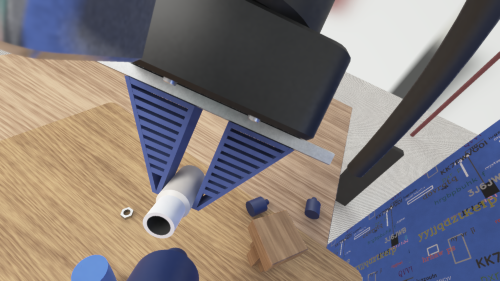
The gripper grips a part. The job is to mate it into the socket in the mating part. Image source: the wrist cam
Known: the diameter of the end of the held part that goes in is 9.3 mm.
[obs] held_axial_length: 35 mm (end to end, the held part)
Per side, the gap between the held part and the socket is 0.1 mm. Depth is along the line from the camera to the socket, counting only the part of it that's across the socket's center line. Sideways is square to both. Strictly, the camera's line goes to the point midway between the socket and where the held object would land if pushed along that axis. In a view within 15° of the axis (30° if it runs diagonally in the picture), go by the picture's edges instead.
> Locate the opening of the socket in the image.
(158, 225)
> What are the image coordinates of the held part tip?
(176, 257)
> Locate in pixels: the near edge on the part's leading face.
(181, 248)
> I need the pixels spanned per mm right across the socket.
2.6
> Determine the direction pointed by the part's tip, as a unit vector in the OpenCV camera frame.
[-0.01, -0.23, 0.97]
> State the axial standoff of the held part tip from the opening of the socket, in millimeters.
5.4 mm
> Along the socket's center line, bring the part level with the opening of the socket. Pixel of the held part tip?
(181, 245)
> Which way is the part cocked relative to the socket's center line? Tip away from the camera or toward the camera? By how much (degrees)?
away, 9 degrees
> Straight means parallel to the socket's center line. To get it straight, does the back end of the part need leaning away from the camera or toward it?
Away from the camera
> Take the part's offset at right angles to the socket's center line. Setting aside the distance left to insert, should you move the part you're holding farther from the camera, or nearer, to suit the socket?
Nearer
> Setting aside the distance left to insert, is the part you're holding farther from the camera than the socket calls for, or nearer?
Farther
